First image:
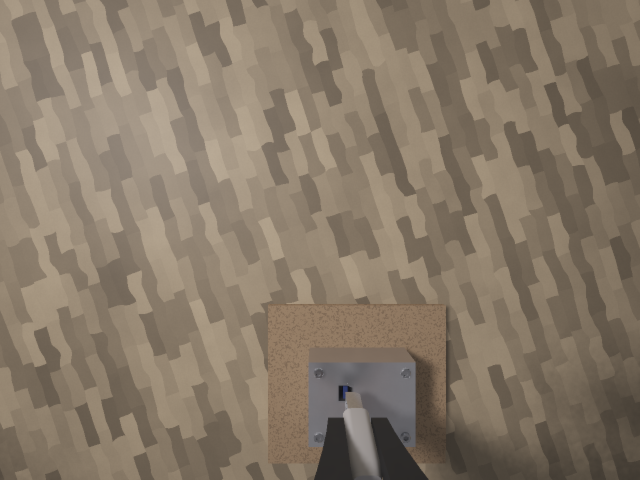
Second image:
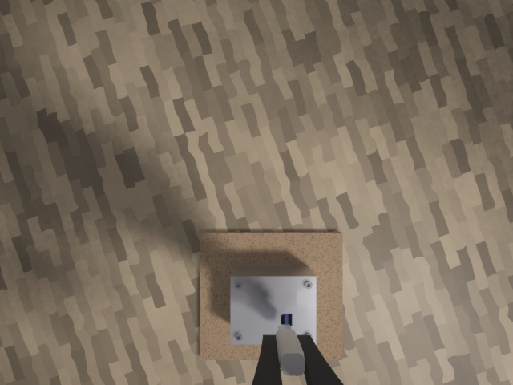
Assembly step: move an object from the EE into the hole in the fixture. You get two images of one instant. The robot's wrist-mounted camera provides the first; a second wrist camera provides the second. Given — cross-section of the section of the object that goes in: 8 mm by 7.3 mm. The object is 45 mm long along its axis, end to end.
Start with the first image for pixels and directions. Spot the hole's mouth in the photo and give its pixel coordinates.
(345, 393)
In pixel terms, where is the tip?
(352, 398)
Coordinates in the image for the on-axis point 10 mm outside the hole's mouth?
(346, 402)
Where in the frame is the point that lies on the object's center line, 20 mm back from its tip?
(358, 430)
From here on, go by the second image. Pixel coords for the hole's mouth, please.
(286, 319)
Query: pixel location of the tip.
(284, 331)
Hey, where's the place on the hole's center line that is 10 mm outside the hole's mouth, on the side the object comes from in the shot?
(288, 327)
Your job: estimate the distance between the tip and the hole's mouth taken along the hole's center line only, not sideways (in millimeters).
10.2
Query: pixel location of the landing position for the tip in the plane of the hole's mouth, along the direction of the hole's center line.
(282, 323)
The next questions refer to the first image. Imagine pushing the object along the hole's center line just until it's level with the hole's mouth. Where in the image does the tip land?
(350, 388)
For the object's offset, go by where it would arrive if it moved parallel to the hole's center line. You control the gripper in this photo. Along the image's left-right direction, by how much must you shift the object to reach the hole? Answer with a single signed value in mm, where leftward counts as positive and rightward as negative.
+3.1 mm
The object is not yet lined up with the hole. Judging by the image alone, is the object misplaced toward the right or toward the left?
Toward the right
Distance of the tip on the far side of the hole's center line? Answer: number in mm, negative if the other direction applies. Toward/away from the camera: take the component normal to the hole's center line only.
-1.7
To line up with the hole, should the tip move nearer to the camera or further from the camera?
further
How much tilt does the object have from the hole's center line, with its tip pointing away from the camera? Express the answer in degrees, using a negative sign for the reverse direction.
-12
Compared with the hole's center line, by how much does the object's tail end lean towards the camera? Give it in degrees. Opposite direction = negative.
-12
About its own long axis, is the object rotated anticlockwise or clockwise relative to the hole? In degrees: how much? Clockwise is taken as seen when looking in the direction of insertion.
0 deg
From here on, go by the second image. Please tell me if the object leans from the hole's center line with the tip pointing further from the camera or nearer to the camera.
further
